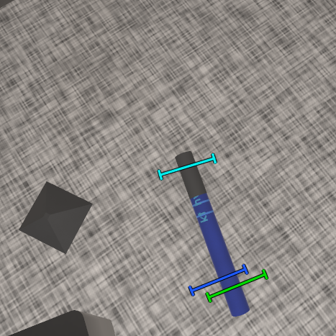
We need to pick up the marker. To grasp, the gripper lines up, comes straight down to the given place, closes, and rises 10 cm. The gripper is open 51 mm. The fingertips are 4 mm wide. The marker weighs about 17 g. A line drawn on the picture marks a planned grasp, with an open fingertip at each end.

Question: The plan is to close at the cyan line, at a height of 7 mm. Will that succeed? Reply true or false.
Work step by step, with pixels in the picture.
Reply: Open fingertips: (160, 174) and (214, 158)
Way in: clear.
The fingers overlap it by 9 mm from their tips.
Width at the pads: 15 mm
Once gripped, the pads press on it head-on.
Weight: about 17 g
Center of mass: (210, 228), 58 mm horizontally from the middle of where it's gripped
The pads can hold that.
Answer: true
